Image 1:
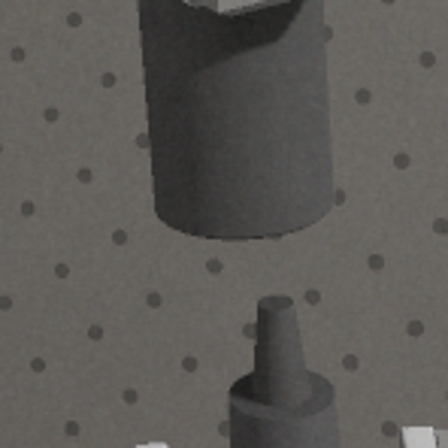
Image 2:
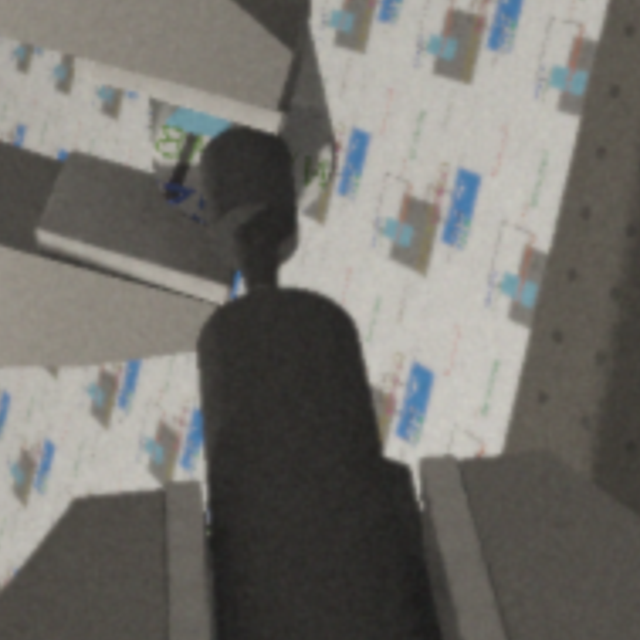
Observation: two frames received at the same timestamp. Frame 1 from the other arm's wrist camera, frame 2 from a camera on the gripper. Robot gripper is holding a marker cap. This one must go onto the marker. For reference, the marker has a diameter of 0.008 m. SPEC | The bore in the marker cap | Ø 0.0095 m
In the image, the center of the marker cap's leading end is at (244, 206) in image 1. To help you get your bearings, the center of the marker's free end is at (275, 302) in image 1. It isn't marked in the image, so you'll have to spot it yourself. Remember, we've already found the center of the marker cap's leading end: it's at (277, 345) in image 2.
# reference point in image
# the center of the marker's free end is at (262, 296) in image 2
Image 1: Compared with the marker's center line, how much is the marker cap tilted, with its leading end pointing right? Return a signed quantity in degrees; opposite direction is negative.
0

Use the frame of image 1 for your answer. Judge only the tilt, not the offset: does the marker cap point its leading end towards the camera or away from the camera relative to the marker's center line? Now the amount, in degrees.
0°

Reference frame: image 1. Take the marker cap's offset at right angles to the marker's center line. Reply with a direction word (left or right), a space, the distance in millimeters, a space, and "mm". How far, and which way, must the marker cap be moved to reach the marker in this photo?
right 1.6 mm

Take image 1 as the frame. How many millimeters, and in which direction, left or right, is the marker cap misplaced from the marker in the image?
1.6 mm, left

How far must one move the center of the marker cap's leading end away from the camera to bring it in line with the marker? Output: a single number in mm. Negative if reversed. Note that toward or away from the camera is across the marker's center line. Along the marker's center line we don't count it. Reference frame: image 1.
0.0

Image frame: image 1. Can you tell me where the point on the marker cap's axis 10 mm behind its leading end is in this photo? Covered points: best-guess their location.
(234, 60)

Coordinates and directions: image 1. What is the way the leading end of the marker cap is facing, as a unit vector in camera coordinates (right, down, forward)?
[0.08, 0.98, 0.19]

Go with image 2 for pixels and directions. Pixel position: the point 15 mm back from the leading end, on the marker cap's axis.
(301, 515)

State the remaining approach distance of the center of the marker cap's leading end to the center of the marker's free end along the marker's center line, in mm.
6.9 mm

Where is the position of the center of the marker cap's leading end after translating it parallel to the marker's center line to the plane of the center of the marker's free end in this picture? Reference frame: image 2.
(268, 280)

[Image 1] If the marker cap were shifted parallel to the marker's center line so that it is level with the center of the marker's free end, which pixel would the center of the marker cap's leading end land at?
(250, 303)
